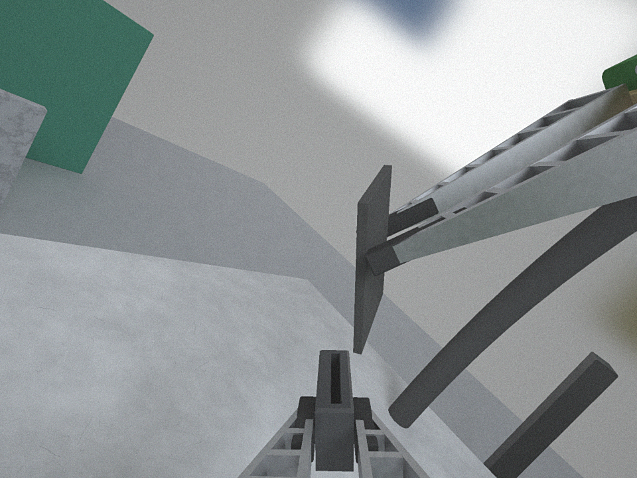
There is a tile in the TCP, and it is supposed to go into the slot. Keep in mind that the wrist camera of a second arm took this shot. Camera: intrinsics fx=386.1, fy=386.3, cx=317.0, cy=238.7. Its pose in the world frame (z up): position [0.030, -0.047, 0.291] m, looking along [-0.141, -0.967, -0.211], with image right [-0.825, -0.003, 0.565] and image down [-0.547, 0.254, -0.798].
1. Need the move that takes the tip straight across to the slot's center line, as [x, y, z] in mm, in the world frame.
[11.4, -2.7, -8.2]

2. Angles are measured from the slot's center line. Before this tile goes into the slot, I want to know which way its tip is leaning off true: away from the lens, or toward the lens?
Away from the lens

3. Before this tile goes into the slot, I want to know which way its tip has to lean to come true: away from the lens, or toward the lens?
Toward the lens

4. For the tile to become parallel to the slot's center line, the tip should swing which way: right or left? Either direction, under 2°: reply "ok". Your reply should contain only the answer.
ok

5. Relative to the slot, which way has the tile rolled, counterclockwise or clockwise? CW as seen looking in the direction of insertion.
clockwise

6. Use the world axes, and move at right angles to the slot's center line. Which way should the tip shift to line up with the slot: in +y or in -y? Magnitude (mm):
-y, 3 mm

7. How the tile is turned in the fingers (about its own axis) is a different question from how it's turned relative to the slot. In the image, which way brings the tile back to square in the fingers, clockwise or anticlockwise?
anticlockwise

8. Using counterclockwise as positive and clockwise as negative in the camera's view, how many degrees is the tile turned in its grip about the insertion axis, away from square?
-18°

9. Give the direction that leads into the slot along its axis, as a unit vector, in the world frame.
[-0.57, 0.08, -0.82]
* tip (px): [369, 320]
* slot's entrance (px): [335, 375]
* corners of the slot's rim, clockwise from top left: [331, 353], [339, 353], [340, 403], [330, 403]
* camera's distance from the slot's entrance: 17.8 cm
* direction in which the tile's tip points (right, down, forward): [0.02, 0.89, 0.46]
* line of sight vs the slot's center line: 60°
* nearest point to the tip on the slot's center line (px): [335, 318]
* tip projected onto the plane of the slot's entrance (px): [368, 378]
